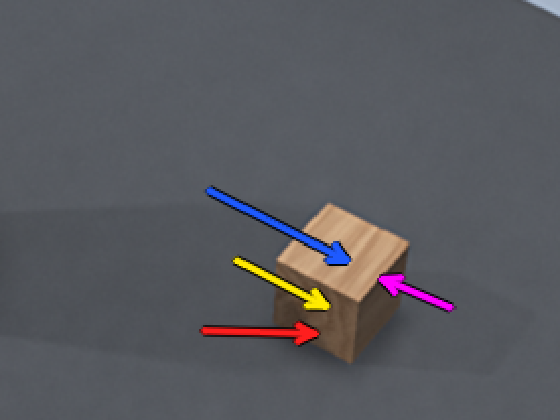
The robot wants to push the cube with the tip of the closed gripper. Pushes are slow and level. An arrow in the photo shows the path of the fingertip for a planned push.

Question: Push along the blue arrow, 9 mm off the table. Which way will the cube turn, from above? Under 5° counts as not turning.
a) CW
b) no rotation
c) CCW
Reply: a
